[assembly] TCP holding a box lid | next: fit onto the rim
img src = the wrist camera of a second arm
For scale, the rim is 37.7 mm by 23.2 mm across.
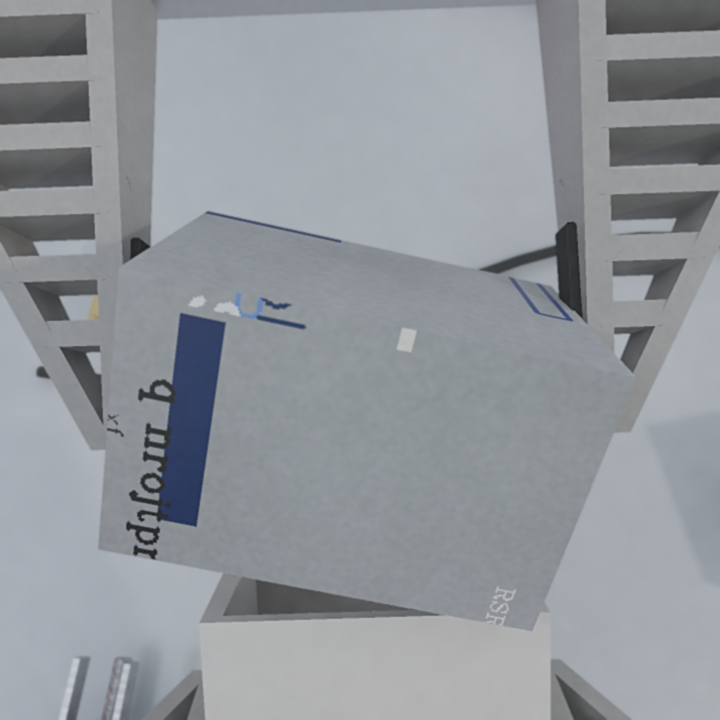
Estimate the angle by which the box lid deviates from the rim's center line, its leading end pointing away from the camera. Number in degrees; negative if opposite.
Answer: 16
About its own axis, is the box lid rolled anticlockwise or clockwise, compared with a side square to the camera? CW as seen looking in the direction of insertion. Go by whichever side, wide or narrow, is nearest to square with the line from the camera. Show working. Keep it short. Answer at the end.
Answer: Across its leading end, its midline runs from (147, 471) to (505, 542)
Square to the camera, that would run from (151, 465) to (506, 549)
So it's rolled about 4° anticlockwise
Final answer: Anticlockwise
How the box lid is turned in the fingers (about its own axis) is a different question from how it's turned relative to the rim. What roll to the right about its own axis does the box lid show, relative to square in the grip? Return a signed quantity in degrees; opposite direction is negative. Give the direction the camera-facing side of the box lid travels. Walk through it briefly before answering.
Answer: Across its leading end, its midline runs from (147, 471) to (505, 542)
Square in the fingers, that would run from (145, 475) to (504, 538)
So it's rolled about 2° to the left
Final answer: -2
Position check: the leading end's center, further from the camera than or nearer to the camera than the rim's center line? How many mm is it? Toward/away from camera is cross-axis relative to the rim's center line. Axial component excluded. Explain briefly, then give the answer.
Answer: Leading end at (329, 507), rim at (372, 570)
Gap along the axis ≈ 9.4 mm
Pushed straight on, it lands at (332, 582)
Its miss has a component of 10.7 px nearer to the camera
Scale that way ≈ 3.66 px/mm
Offset = 10.7 / 3.66 = 2.9 mm
Final answer: Nearer, 2.9 mm
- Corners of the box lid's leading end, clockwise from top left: (182, 416), (486, 477), (531, 633), (97, 551)
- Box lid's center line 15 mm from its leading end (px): (355, 395)
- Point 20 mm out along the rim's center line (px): (367, 413)
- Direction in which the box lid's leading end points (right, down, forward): [-0.21, 0.91, 0.37]
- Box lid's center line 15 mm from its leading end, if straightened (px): (323, 382)
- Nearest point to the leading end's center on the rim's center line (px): (370, 497)
